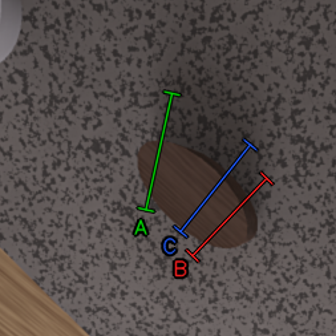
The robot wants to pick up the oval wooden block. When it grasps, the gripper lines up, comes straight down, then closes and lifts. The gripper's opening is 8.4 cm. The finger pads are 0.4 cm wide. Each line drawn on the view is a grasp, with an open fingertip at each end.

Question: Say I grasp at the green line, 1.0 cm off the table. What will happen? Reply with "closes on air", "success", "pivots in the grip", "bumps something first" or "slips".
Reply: slips
